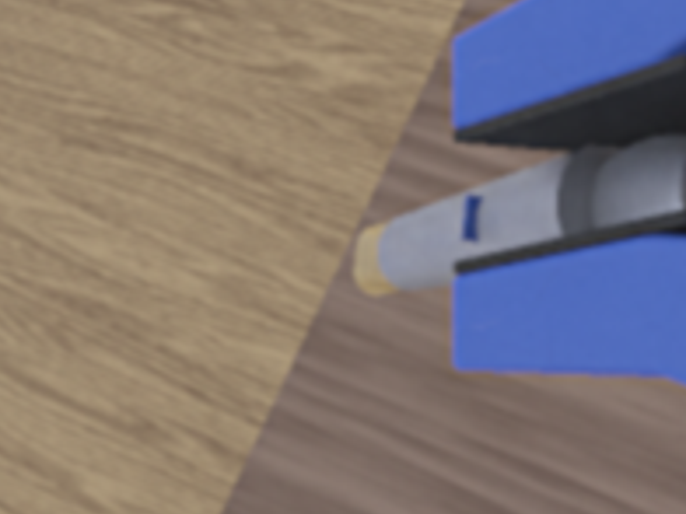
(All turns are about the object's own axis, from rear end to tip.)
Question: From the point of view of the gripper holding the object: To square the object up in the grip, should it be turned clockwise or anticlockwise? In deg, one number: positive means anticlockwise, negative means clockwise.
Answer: 6.4

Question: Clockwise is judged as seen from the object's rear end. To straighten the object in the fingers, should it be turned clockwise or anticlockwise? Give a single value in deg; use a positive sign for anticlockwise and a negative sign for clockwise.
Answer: 6.4

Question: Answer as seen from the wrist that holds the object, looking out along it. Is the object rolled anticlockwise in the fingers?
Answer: no
